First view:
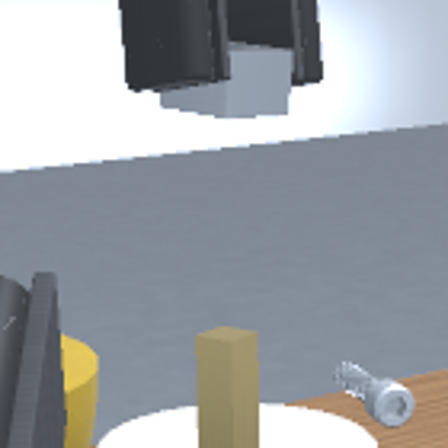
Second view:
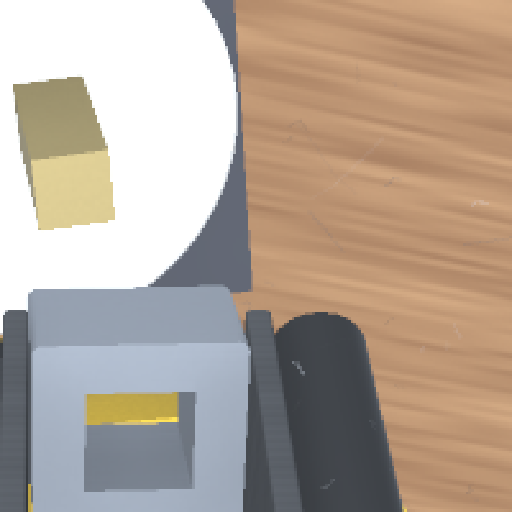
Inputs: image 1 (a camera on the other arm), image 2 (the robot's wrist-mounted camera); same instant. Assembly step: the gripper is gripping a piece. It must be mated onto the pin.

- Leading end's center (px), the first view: [223, 111]
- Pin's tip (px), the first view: [226, 333]
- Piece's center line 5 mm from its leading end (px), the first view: [225, 85]
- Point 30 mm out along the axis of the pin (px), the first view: [224, 186]
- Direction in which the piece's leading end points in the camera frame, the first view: [-0.07, 0.98, 0.20]
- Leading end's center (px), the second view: [127, 378]
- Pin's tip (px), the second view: [73, 191]
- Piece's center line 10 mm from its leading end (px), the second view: [136, 427]
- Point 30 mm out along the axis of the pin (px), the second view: [107, 308]
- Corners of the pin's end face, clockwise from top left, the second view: [30, 160], [108, 149], [115, 220], [39, 231]
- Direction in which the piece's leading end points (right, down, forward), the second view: [-0.05, -0.39, 0.92]
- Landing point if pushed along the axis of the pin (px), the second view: [73, 189]
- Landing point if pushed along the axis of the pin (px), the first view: [227, 333]

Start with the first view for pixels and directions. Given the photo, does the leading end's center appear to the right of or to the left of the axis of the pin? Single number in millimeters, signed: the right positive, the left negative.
0.1

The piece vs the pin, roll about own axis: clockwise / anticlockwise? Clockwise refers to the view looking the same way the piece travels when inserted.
Clockwise

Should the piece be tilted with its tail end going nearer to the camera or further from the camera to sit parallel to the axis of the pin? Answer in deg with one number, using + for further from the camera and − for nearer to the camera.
0

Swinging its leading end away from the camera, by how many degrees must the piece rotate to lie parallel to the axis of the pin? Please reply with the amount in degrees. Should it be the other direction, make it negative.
0

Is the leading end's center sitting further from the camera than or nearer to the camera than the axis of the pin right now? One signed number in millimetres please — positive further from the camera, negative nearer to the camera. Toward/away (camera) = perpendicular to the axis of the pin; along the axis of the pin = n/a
-0.1

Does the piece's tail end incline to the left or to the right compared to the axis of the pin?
Right

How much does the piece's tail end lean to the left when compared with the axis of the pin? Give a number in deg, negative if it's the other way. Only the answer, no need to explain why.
-5

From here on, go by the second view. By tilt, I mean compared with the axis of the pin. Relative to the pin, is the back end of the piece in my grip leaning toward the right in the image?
No

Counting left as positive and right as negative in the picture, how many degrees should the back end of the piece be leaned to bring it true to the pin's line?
-2°
